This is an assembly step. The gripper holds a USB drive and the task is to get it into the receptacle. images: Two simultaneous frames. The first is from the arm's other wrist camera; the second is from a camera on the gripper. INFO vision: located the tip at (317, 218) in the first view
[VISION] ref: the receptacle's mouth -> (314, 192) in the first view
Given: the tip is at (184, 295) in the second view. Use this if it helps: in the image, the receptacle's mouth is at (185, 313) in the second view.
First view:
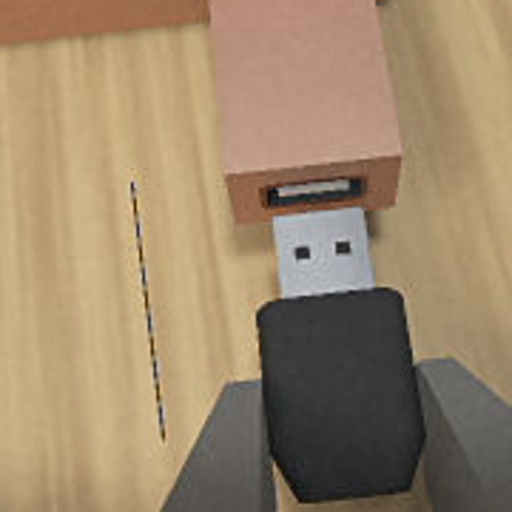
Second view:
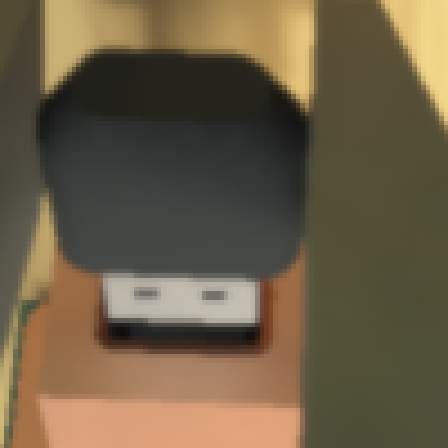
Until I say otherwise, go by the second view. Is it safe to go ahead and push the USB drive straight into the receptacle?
Yes. It's lined up and straight, so guide it straight in.
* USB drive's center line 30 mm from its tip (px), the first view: (347, 443)
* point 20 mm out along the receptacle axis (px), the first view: (332, 333)
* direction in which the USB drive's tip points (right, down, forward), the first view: [-0.10, -0.92, 0.39]
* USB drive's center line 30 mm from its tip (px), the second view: (172, 127)
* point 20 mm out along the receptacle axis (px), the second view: (179, 212)
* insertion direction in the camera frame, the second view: [-0.03, 0.55, 0.84]
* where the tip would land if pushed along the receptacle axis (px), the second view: (185, 313)
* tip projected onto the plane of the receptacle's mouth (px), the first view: (314, 192)
